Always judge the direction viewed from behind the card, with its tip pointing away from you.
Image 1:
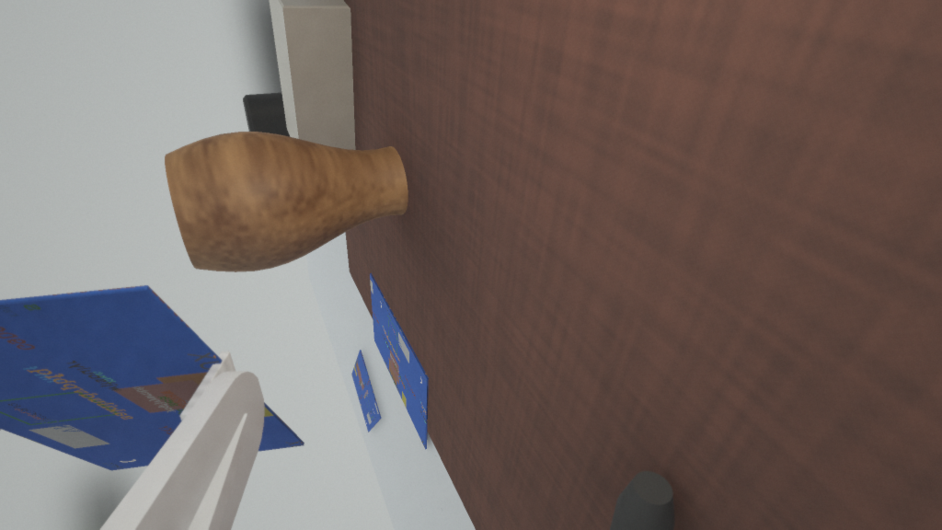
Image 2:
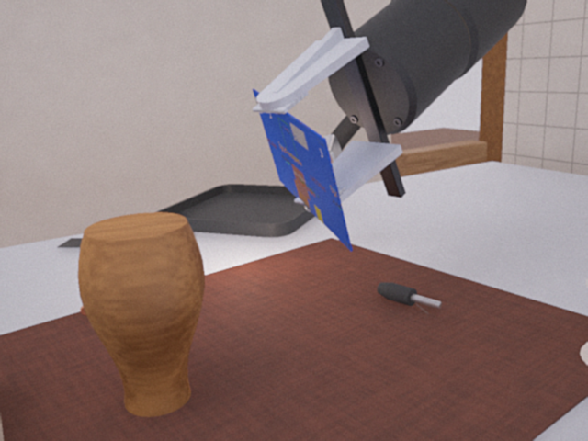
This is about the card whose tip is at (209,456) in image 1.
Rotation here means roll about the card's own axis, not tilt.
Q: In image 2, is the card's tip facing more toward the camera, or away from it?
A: toward
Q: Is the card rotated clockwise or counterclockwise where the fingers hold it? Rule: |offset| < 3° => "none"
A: counterclockwise
